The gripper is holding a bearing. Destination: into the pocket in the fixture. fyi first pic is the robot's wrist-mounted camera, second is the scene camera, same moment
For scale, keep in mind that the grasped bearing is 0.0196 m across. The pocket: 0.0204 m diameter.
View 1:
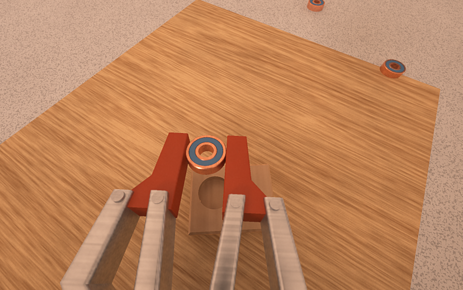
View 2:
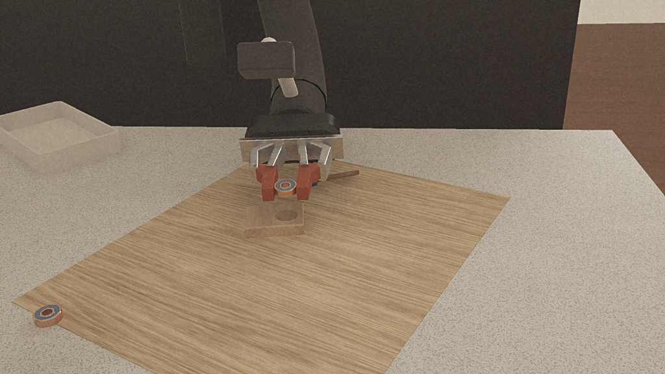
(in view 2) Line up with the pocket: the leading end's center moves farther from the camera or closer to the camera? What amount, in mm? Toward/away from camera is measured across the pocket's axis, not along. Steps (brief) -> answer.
View 2: leading end at (286,190), pocket at (286,215)
View 1: leading end at (207,157), pocket at (214,192)
Let g be the gap along the axis, d the offset away from view 2's camera, and s the offset to the right in view 2
s ≈ 1.4 mm
In view 2 it looks 20.9 mm out along the axis: 0.88 g + 0.48 d = 20.9
In view 1 it looks 17.6 mm out along the axis: 0.24 g - 0.95 d + 0.21 s = 17.6
Solving: g = 29.6 mm, d = -10.7 mm
Final answer: Farther, 10.7 mm
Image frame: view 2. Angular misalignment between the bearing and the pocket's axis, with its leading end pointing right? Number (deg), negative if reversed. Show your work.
Leading end at (286,190)
10 mm back along its center line: (284,181)
If it were straight, that would be at (285,180)
The difference has a component of 0.4 px left
At about 1.19 px/mm, that's 0.4 / 1.19 = 0.3 mm
Its rear end leans asin(0.3 / 10) = 2° that way, so its leading end points right
Final answer: 2
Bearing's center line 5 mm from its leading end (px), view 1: (206,151)
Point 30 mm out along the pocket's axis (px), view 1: (210,177)
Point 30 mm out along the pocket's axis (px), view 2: (284,185)
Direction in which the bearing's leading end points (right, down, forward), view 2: [0.06, 0.82, 0.57]
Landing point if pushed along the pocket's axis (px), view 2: (288,221)
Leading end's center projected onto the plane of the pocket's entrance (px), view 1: (211,175)
